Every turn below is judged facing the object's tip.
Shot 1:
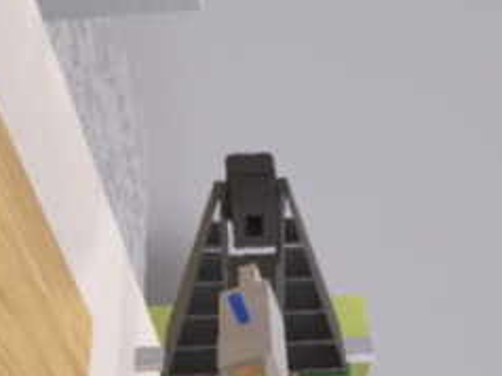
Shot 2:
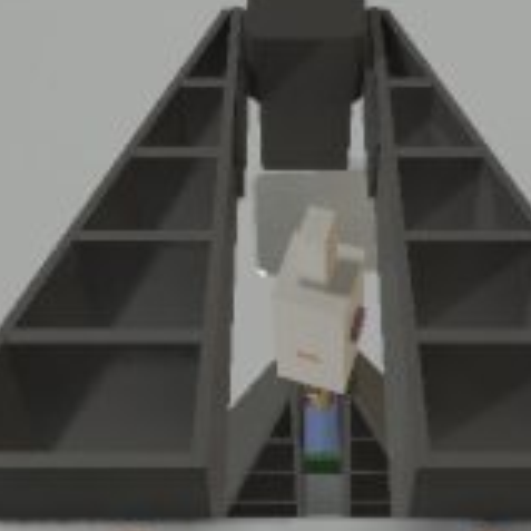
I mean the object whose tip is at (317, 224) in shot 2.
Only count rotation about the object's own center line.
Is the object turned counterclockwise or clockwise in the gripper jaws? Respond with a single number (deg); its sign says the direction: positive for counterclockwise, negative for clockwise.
-17.7
